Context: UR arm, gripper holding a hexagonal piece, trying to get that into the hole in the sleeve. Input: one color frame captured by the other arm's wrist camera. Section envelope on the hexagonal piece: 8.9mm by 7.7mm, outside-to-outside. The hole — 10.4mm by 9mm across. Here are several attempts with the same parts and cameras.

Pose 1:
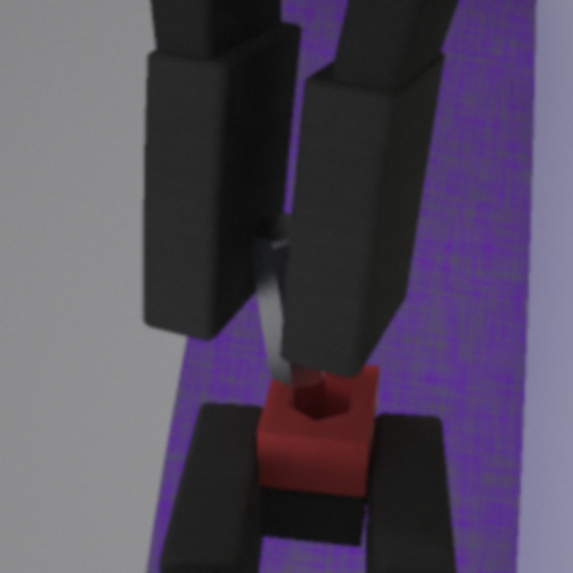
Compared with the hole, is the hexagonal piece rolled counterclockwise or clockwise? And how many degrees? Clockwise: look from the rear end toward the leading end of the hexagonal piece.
4° clockwise
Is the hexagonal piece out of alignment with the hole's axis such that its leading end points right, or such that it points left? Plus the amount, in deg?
7° right
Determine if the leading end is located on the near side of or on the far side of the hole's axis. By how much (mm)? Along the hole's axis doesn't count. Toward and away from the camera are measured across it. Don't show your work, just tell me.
1.9 mm to the far side
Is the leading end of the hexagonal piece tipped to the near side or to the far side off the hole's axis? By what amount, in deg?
1° to the near side
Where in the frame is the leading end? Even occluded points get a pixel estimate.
(300, 372)
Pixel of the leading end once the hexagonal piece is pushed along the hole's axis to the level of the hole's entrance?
(300, 388)

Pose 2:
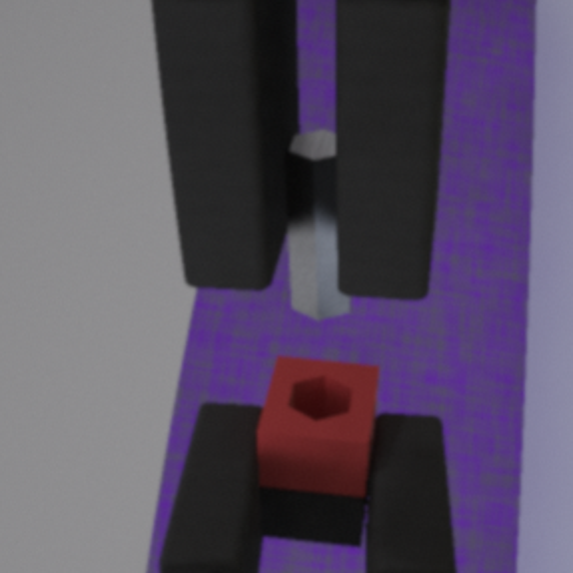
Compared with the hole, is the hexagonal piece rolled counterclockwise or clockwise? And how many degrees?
0°
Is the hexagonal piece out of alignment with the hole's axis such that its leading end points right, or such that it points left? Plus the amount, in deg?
3° right
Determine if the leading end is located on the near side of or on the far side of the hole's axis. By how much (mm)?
0.1 mm to the far side
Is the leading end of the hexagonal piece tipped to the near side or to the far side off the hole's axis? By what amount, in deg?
2° to the far side
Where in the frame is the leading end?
(323, 303)
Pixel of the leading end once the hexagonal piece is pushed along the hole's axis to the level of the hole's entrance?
(320, 397)

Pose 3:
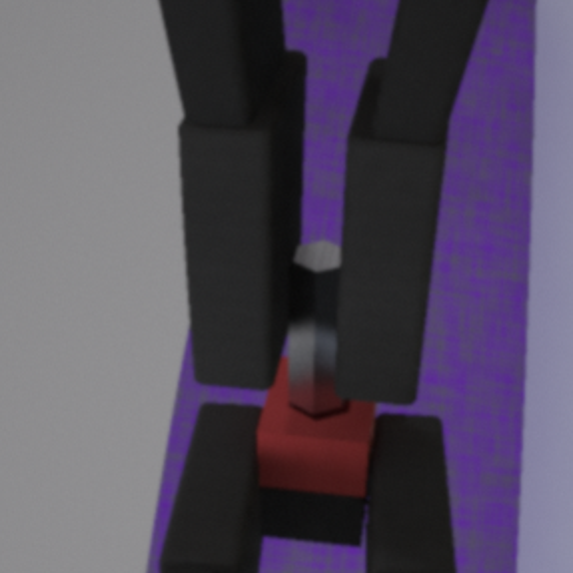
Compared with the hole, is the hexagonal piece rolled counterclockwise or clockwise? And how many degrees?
0°
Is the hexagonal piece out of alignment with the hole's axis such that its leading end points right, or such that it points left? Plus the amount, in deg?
0°
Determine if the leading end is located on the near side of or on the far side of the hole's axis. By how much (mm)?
0.0 mm
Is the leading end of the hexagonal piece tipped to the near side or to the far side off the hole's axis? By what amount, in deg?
0°
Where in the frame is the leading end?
(317, 396)
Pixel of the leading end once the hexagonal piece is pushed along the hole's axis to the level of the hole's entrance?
(317, 397)

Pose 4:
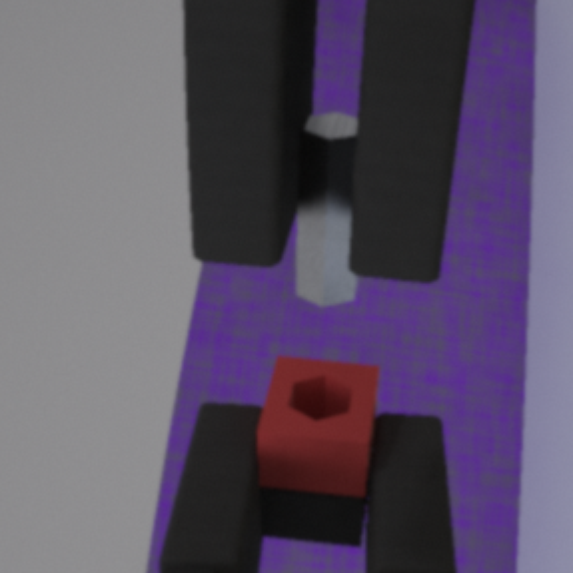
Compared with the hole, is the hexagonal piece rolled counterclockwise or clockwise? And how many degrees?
0°
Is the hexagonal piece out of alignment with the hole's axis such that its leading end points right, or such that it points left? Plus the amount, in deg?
0°
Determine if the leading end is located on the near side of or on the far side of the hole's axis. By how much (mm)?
0.2 mm to the near side
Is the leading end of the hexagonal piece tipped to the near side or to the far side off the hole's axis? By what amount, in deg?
0°
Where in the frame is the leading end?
(327, 291)
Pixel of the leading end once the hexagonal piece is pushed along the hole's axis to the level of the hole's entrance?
(323, 398)
